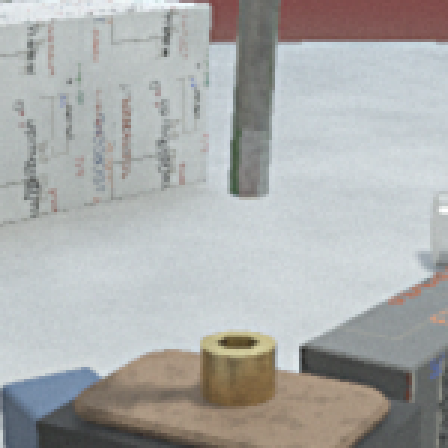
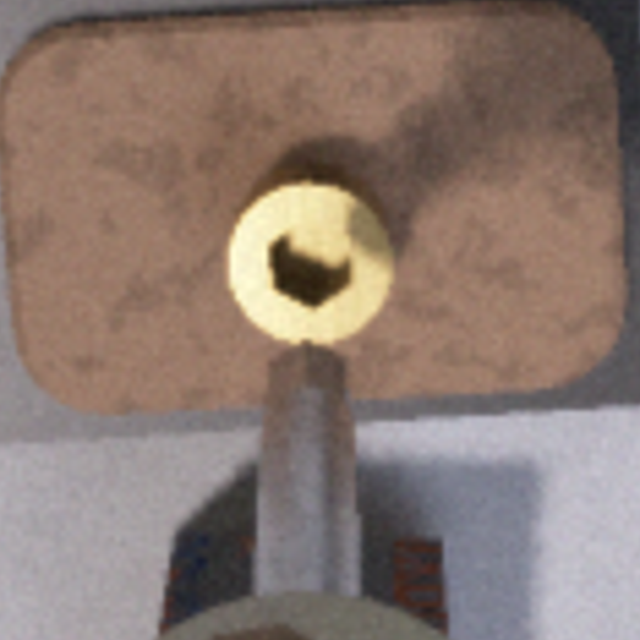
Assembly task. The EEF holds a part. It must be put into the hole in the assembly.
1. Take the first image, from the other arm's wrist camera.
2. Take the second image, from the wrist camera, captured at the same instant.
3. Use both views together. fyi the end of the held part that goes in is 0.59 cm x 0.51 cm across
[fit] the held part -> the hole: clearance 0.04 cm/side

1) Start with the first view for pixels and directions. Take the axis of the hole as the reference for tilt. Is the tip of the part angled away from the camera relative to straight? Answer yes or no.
no

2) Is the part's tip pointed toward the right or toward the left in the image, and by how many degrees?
Toward the left, 1.8°

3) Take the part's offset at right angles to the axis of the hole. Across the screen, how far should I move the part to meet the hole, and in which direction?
1.3 mm to the left

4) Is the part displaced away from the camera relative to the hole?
Yes

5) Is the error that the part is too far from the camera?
Yes

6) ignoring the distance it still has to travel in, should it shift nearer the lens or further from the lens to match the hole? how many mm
nearer the lens, 2.3 mm
